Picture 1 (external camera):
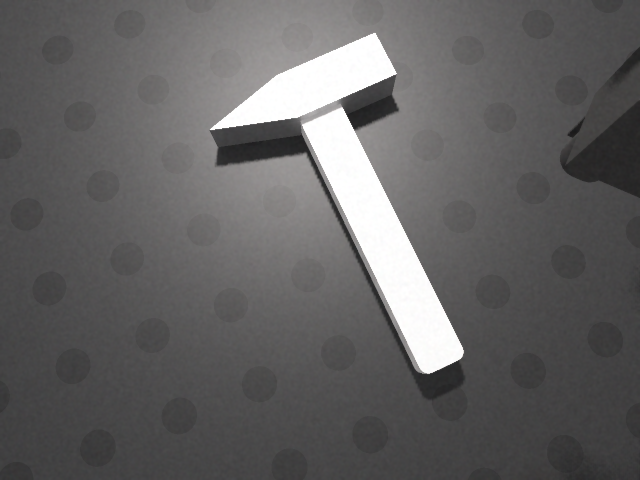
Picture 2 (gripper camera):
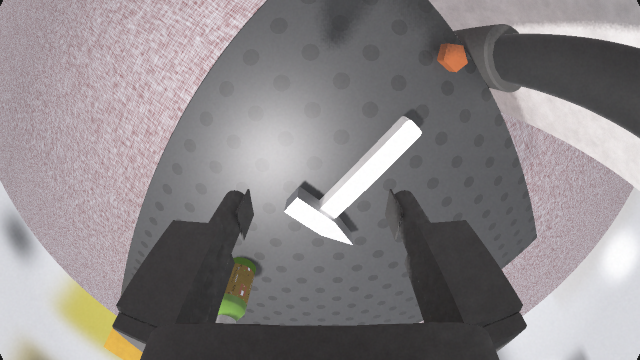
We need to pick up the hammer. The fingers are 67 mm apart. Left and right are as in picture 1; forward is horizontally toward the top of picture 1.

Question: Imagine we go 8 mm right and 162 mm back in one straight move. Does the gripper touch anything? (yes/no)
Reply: no
